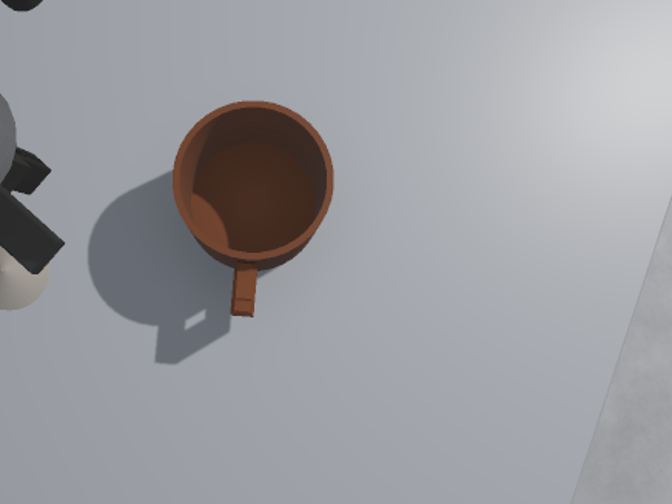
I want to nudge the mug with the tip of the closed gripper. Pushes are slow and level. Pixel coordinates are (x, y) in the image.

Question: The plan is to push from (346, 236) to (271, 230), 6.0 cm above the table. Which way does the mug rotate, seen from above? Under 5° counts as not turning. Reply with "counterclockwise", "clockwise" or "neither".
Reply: clockwise
